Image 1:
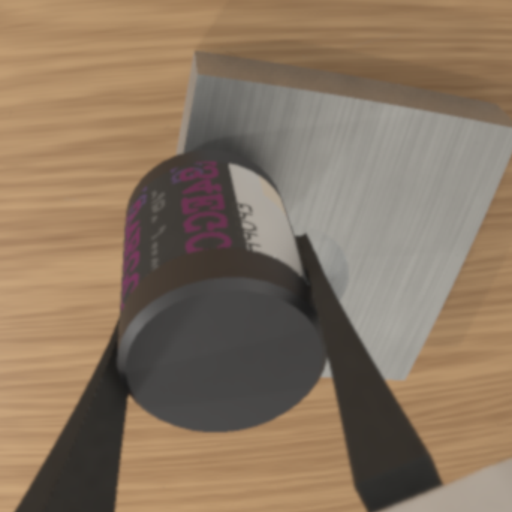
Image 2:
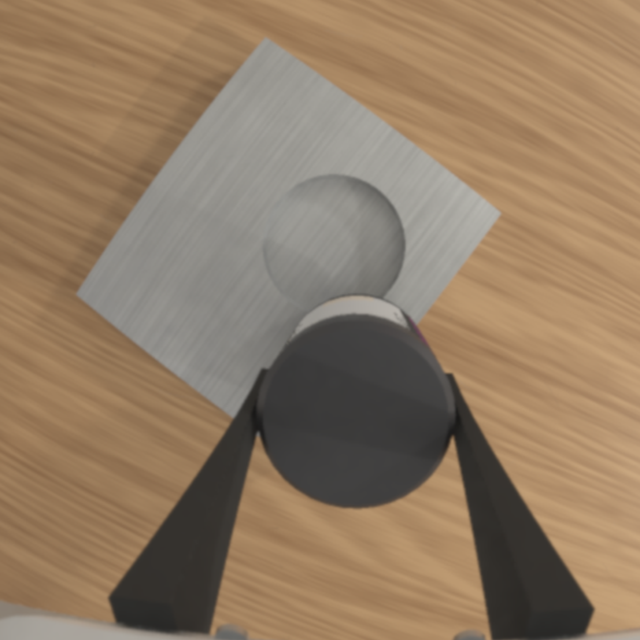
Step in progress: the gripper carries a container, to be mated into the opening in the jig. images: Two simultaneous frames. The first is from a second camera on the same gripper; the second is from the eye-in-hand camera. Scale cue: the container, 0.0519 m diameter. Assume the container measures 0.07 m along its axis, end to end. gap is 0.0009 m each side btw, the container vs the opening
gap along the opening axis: 6.6 mm
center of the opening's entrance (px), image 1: [278, 283]
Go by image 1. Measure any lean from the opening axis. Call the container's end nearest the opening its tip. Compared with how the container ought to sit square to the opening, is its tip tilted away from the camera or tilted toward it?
Away from the camera
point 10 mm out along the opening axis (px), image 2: [333, 244]
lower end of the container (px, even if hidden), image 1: [204, 218]
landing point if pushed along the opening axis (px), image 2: [356, 360]
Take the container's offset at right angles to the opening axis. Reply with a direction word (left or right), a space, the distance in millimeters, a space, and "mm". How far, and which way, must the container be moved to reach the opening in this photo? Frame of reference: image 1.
right 21.3 mm
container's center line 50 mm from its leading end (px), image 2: [356, 399]
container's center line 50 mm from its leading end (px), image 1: [217, 315]
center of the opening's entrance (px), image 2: [333, 245]
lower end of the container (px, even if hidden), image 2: [357, 363]
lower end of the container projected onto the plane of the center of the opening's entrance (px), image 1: [203, 207]
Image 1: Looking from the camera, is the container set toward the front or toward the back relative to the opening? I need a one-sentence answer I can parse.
It is set toward the front.
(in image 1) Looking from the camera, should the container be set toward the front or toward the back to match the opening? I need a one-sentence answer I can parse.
It should be set toward the back.
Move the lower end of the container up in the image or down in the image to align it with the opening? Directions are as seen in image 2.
up
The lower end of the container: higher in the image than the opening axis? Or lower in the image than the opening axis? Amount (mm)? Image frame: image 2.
lower, 43.3 mm
